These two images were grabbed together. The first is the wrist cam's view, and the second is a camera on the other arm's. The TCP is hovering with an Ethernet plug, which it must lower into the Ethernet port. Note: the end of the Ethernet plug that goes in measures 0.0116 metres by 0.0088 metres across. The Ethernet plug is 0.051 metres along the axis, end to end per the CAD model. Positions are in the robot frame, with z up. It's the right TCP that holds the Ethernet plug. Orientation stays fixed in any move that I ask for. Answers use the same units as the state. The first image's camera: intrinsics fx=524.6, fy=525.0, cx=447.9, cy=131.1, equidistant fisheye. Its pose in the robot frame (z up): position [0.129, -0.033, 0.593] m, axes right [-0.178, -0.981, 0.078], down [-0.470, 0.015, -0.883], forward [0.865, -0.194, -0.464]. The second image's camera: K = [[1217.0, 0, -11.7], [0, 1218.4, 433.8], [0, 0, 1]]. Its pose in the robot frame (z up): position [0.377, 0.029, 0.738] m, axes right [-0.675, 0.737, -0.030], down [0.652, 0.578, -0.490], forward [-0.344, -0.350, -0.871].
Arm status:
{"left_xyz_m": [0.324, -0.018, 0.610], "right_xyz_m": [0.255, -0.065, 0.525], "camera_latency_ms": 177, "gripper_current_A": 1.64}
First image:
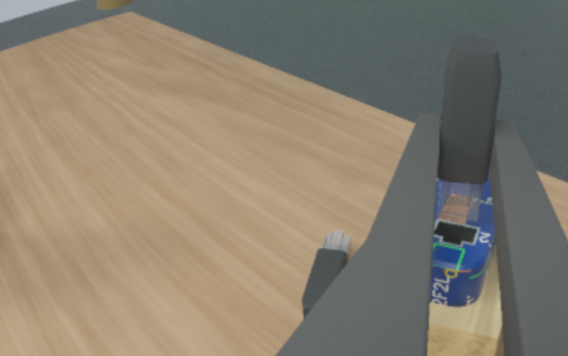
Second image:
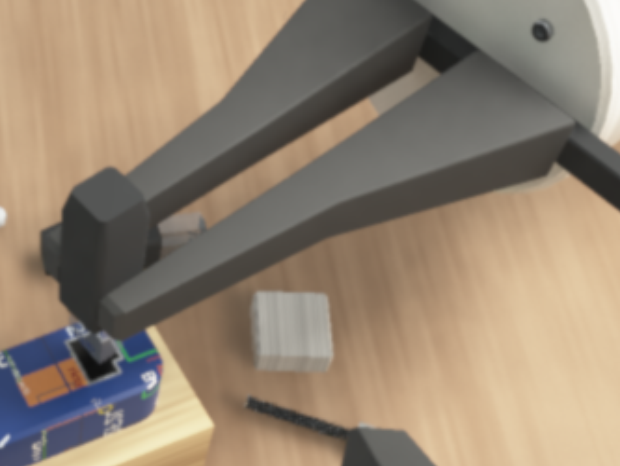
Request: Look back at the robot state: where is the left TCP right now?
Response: [0.324, -0.018, 0.610]
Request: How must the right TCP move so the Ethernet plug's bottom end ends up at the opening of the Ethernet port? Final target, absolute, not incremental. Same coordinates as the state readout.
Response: [0.255, -0.065, 0.518]
